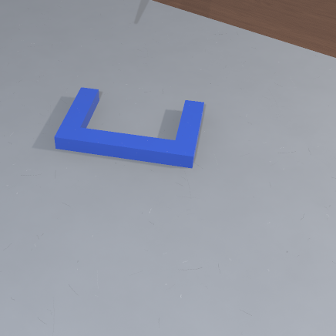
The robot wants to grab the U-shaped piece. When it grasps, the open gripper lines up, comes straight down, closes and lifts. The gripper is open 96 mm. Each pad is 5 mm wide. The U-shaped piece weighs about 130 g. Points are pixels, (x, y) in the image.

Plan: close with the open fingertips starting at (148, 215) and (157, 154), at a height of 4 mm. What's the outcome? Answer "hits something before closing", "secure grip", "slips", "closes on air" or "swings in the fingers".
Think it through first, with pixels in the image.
Way in: a finger hits the U-shaped piece at (156, 145).
Answer: hits something before closing
